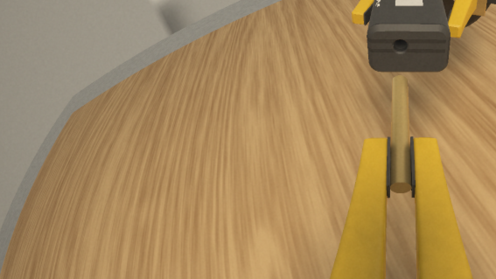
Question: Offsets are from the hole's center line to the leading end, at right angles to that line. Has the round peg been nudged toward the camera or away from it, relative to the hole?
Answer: Away from it

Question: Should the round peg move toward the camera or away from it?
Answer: toward
